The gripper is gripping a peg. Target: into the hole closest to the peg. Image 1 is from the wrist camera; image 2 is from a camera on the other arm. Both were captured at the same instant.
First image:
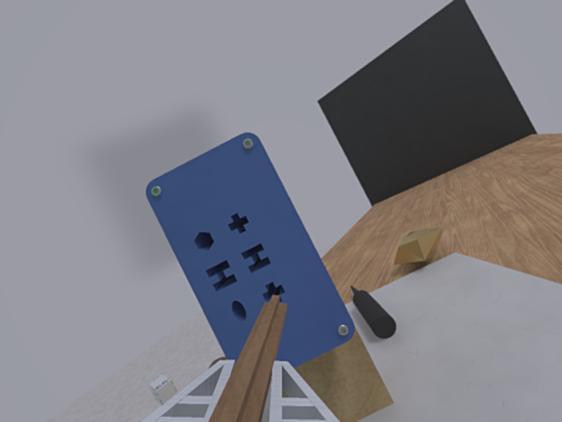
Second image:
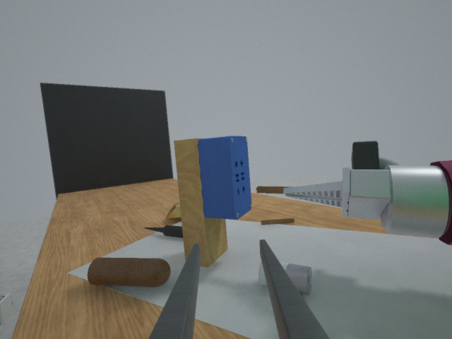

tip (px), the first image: [275, 306]
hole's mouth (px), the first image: [273, 293]
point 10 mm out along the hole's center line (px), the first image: [272, 300]
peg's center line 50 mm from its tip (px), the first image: [243, 400]
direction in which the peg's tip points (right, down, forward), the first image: [0.11, -0.02, 0.99]
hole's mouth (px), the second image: [243, 189]
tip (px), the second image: [257, 189]
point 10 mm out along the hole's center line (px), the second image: [250, 189]
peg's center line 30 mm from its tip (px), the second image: [280, 190]
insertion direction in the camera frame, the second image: [-0.89, 0.03, 0.45]
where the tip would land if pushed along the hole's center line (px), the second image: [244, 189]
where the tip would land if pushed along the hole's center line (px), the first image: [277, 292]
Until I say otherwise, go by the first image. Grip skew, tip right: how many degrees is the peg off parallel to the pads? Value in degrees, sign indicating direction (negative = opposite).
+6.0
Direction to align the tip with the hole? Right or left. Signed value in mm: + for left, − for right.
+1.7
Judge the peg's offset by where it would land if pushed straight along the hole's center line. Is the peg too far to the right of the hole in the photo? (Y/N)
Y
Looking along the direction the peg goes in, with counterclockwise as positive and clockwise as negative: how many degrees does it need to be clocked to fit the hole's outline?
28.2°
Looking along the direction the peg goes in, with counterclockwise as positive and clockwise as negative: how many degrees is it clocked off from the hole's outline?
-28.2°
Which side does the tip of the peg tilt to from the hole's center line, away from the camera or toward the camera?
toward
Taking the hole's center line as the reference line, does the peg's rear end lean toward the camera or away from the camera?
away
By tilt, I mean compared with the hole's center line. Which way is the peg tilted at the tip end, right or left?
Right
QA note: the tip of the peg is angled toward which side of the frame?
Right
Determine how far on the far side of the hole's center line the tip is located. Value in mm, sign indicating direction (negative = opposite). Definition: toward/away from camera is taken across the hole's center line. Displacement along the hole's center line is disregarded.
-0.5
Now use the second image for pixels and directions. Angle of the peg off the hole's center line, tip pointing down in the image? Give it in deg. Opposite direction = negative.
-1.0
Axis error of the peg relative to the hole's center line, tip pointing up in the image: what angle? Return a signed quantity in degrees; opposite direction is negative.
+1.0
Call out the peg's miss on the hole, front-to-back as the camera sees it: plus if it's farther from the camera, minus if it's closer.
+1.8 mm
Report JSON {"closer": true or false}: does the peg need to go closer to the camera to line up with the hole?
{"closer": true}
